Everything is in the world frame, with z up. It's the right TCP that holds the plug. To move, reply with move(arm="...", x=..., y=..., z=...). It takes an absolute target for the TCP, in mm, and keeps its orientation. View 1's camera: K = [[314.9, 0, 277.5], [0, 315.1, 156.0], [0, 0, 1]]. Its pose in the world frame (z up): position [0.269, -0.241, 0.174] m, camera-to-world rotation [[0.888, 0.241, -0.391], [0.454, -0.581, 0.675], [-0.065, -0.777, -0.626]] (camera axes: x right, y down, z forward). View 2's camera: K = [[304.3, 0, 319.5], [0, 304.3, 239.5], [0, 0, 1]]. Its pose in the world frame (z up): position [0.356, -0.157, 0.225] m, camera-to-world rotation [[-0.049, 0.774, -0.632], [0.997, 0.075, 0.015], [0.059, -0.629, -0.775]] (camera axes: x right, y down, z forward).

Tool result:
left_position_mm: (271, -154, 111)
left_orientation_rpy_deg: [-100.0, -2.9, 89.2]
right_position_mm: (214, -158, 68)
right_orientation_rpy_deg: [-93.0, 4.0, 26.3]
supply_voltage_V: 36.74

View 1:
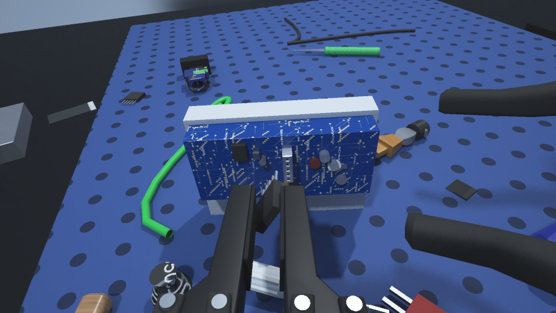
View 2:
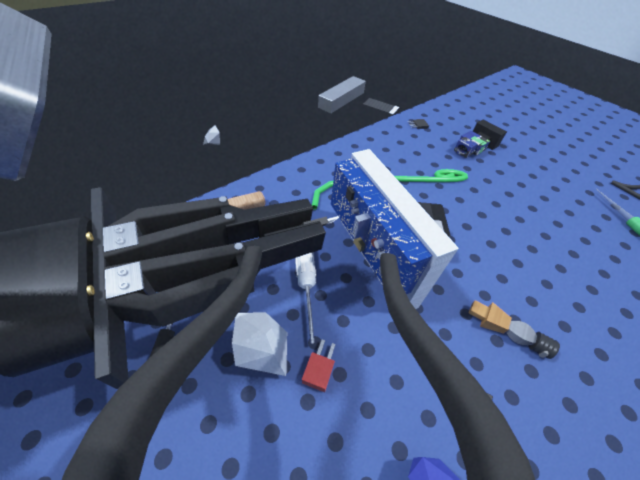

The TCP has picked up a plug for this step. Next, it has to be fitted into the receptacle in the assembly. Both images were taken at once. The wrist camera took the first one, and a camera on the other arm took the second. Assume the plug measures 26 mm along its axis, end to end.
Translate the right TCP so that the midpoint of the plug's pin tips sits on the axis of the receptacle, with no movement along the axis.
move(arm="right", x=222, y=-154, z=64)
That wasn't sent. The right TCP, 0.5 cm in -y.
move(arm="right", x=214, y=-163, z=68)
